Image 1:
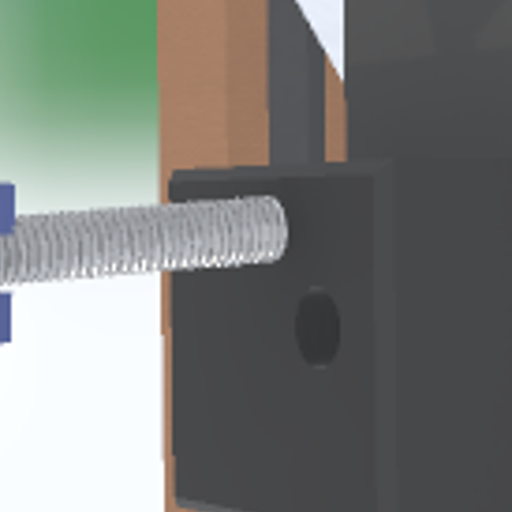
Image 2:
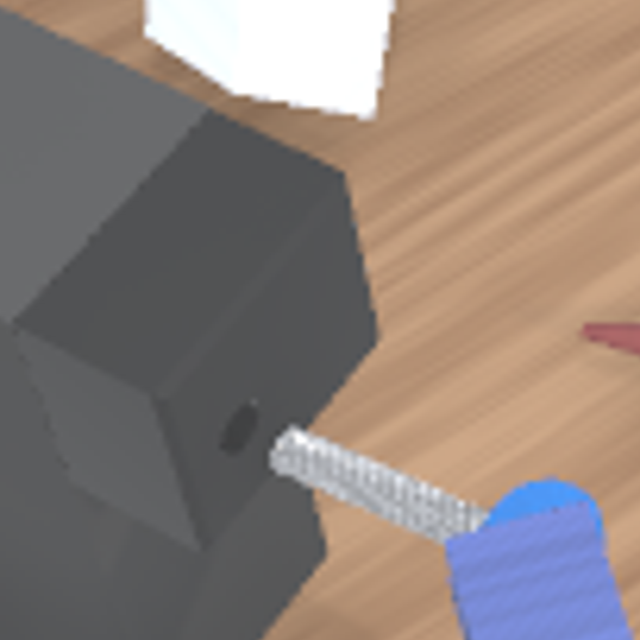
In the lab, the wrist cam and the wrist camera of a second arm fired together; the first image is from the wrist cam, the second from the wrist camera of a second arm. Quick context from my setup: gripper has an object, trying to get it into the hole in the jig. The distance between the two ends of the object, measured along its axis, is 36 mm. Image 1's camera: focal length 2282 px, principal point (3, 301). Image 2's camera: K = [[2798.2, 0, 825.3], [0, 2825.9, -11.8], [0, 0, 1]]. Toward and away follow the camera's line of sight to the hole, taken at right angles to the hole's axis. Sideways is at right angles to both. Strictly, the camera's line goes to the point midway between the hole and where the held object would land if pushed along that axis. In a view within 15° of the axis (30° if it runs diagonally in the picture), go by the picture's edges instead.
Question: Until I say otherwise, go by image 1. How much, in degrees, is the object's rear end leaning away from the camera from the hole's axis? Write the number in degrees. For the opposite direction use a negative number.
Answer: 2
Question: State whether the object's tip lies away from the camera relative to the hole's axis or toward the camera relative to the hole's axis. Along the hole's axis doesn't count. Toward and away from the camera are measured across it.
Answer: away
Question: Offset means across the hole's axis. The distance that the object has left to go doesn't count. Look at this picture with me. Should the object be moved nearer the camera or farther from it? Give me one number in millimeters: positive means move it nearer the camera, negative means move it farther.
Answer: +3.6 mm
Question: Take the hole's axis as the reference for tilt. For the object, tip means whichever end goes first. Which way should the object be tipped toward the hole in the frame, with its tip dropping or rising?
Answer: dropping
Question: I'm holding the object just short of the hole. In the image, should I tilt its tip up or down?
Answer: Down
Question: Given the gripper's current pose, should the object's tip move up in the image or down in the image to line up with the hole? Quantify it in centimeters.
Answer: 0.75 cm down
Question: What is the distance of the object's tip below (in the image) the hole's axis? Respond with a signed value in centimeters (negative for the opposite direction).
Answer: -0.75
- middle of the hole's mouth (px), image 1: (317, 328)
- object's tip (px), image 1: (271, 228)
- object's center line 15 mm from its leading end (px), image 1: (92, 243)
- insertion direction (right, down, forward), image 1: [0.90, -0.03, 0.43]
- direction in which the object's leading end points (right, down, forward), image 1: [0.92, -0.08, 0.39]
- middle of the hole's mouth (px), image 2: (240, 430)
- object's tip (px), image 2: (285, 448)
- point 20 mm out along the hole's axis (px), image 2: (401, 514)
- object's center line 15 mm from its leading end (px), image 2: (405, 501)
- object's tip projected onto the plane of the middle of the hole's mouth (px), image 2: (274, 442)
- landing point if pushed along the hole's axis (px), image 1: (287, 228)
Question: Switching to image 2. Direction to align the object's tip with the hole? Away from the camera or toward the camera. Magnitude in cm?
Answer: 0.83 cm toward
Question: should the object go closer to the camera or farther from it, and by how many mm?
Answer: closer to the camera, 8.3 mm
